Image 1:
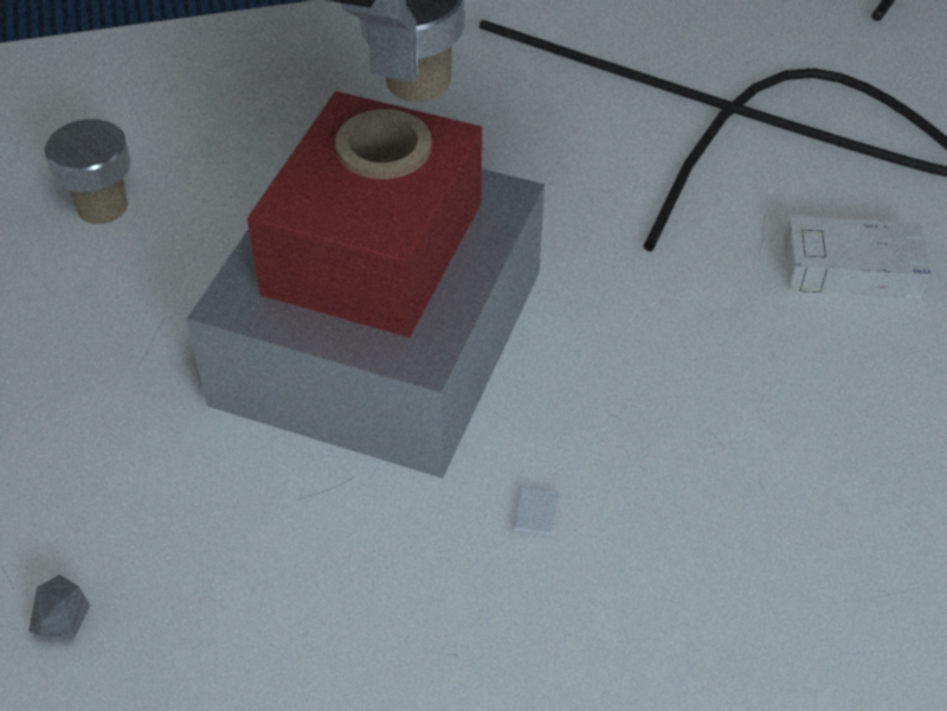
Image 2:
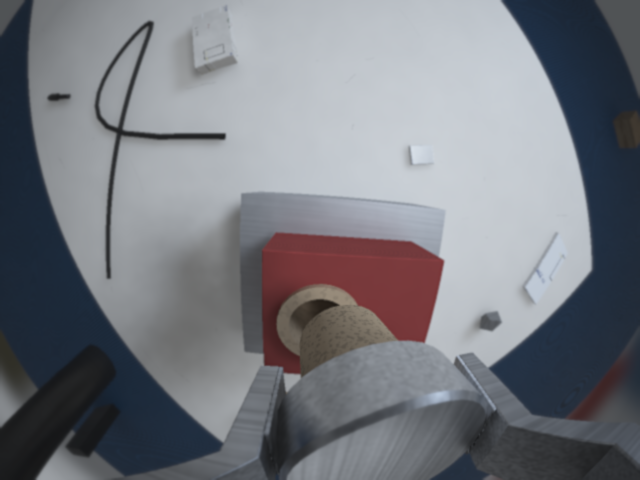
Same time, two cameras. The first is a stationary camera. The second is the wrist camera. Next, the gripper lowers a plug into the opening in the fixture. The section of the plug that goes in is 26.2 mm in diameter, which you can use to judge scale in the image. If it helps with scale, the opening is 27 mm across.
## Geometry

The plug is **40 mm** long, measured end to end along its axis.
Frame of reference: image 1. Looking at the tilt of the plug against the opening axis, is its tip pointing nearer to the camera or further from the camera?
further

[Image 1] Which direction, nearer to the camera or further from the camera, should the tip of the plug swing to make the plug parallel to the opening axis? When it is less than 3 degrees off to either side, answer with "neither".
nearer

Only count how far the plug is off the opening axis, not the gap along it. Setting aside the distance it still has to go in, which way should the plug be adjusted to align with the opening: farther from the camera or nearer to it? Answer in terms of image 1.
Farther

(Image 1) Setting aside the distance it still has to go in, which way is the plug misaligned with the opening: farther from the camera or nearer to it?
Nearer

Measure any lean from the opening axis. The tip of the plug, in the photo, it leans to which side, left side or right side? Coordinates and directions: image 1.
right

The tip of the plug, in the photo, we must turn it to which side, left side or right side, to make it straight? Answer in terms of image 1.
left

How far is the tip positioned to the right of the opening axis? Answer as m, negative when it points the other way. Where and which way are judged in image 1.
0.0144

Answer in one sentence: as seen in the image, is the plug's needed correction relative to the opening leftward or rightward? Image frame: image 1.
Its needed correction is leftward.

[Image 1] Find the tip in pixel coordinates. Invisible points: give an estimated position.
[418, 78]

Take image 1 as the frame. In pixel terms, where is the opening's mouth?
[383, 139]

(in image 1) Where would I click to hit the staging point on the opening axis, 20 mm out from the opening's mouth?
[380, 99]

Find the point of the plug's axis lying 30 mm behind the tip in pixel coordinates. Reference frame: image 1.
[412, 14]

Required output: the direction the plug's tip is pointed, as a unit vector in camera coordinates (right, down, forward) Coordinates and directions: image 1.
[0.04, 0.57, 0.82]

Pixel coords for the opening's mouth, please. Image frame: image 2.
[319, 326]

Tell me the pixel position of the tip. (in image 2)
[342, 342]

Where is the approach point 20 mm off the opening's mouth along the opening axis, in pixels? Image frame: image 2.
[321, 354]

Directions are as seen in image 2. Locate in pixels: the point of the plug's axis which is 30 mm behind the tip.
[377, 427]

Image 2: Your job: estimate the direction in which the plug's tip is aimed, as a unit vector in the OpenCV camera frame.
[-0.14, -0.22, 0.97]

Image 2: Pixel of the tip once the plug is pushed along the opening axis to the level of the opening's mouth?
[332, 290]

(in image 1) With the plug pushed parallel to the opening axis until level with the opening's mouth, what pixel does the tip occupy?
[421, 156]
